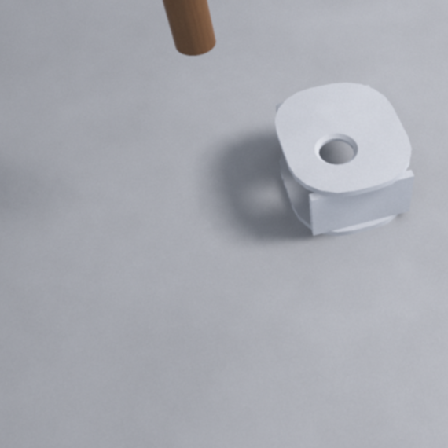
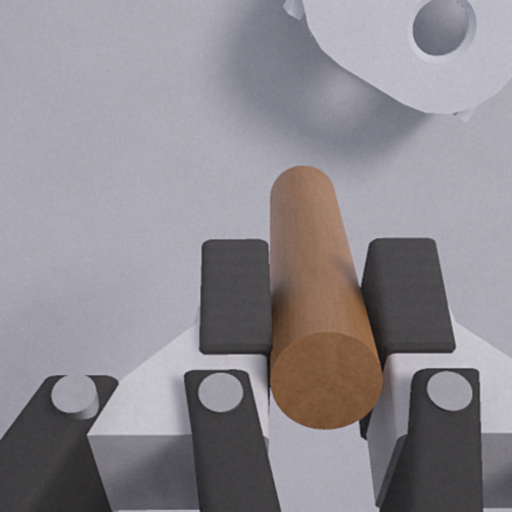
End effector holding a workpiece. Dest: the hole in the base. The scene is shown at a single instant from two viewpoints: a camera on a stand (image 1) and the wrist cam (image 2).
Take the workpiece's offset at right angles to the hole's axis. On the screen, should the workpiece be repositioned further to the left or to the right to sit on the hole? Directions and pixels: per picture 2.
It should be repositioned further to the right.
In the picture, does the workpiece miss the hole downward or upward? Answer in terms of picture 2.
It misses downward in the picture.
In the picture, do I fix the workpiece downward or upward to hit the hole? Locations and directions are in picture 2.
Fix it upward in the picture.
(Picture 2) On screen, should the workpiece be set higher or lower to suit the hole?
higher
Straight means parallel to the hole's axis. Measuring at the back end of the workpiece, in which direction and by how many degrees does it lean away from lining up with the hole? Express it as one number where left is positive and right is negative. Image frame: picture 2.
+2°
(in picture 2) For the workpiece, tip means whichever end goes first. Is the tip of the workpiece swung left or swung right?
It's swung right.
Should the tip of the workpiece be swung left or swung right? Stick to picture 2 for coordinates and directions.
It should be swung left.
